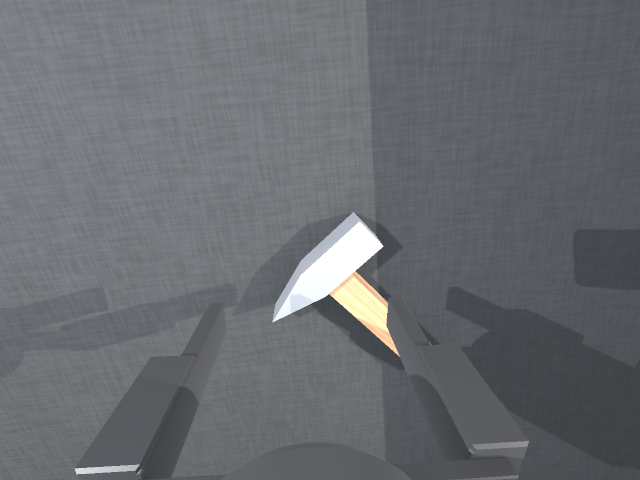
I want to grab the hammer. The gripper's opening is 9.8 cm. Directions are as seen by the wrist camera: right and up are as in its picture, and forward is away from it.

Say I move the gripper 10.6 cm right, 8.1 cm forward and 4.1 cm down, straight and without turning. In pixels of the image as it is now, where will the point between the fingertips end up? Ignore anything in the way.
[431, 337]

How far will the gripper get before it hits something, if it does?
All the way

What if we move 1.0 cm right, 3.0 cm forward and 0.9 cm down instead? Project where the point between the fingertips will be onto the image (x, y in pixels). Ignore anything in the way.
[322, 316]

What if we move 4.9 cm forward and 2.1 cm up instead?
[310, 270]

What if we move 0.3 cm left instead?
[302, 314]

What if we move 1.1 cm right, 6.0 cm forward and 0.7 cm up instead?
[324, 287]
